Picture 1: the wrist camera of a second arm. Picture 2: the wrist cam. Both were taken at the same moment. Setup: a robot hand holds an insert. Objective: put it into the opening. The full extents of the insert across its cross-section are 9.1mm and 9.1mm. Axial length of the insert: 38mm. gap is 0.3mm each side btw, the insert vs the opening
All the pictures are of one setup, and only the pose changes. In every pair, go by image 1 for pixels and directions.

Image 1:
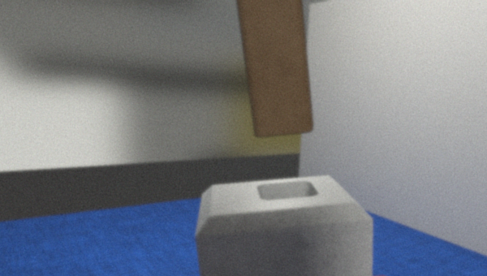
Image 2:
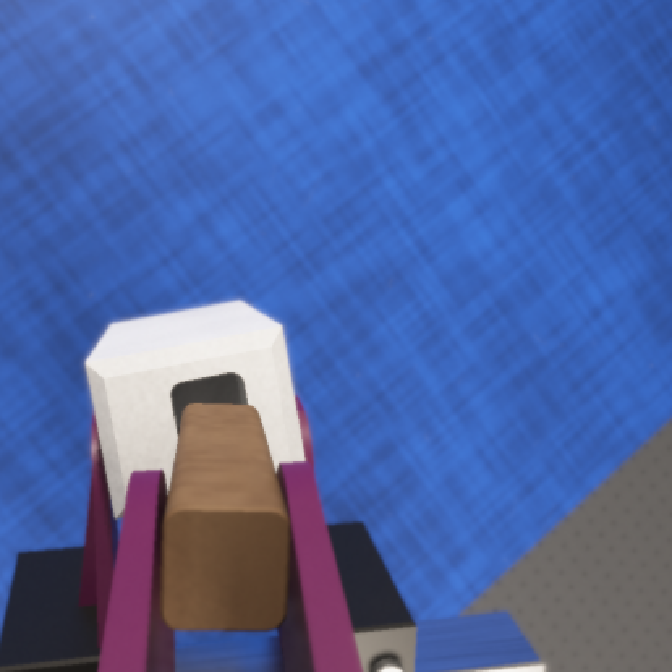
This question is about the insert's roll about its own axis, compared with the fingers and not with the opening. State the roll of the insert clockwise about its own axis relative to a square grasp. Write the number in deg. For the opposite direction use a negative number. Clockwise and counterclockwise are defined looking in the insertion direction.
4.5
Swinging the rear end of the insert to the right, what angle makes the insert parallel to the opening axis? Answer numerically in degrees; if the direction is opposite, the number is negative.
3.5
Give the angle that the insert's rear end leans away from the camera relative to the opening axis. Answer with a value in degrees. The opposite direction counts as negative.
-0.4

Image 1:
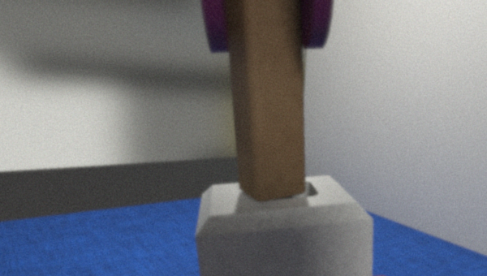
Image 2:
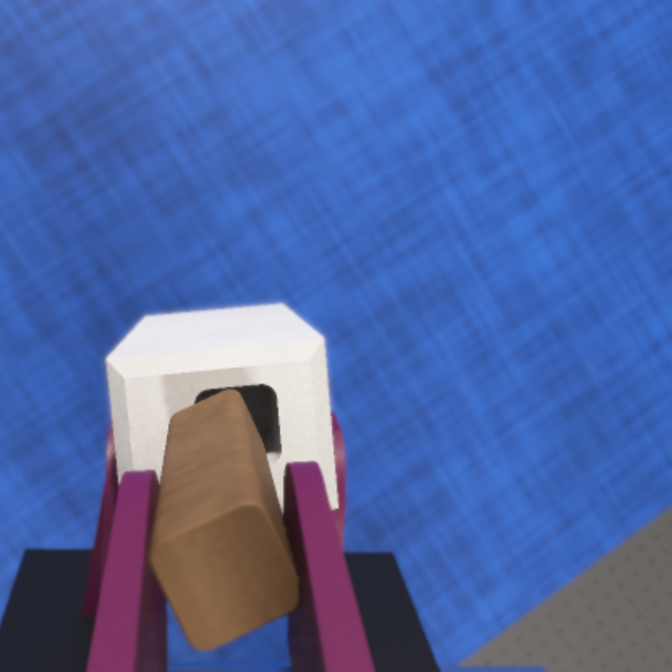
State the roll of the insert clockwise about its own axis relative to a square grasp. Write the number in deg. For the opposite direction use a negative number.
-22.1
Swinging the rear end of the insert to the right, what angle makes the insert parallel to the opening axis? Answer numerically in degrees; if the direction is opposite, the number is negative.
-0.7
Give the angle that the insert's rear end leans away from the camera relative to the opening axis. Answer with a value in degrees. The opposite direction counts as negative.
-2.0

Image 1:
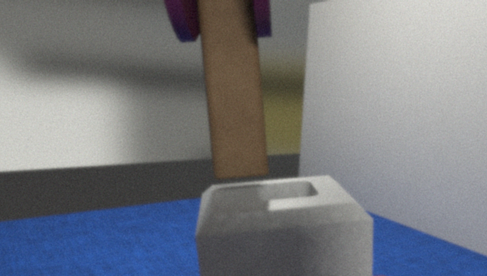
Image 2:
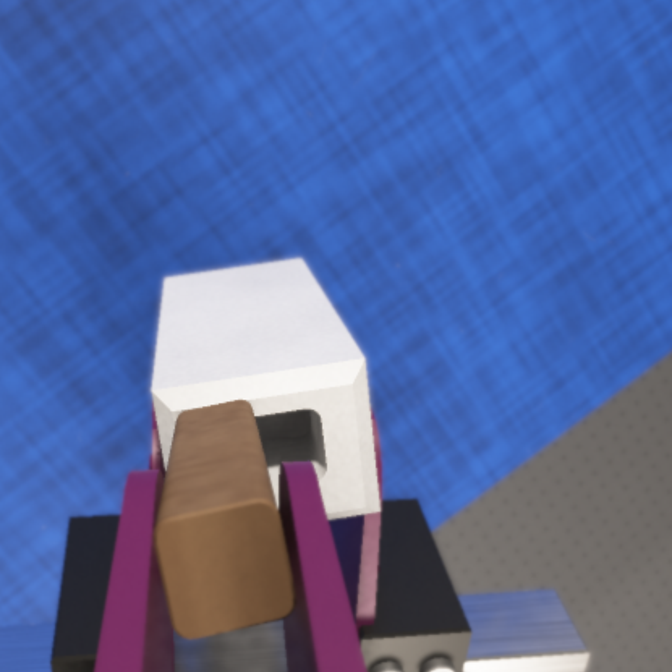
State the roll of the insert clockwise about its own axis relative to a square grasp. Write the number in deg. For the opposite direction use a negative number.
-9.1
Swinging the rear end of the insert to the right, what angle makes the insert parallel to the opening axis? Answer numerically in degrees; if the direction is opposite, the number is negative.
0.7
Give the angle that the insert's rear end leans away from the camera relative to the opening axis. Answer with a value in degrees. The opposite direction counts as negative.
11.2
